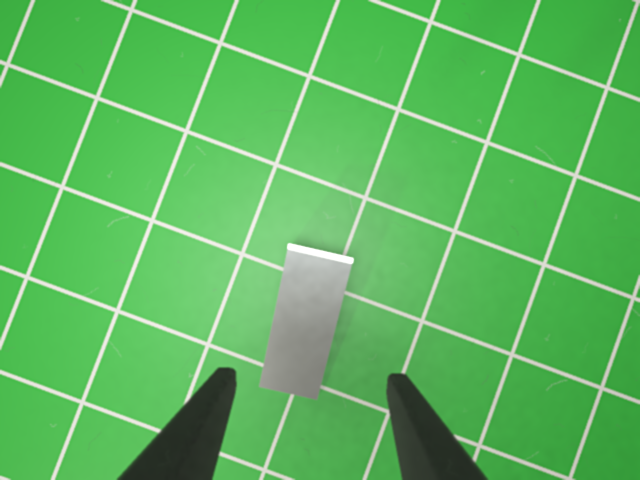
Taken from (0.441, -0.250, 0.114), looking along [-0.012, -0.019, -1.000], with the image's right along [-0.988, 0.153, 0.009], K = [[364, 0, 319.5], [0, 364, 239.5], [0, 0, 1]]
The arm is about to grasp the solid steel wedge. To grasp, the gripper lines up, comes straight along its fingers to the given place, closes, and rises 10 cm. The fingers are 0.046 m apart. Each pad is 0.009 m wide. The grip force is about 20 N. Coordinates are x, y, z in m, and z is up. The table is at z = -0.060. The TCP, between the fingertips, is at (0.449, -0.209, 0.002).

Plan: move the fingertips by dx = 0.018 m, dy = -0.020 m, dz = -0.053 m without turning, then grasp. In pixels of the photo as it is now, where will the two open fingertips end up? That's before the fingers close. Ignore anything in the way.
(216, 300) and (318, 303)

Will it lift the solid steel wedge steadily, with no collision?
No

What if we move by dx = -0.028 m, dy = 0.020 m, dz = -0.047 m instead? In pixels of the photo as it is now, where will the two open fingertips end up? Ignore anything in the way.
(331, 376) and (436, 380)

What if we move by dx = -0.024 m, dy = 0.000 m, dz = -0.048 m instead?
(314, 331) and (419, 335)

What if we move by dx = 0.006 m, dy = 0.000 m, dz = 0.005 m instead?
(213, 388) and (369, 393)

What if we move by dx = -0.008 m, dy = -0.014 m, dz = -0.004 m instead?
(257, 327) and (402, 332)
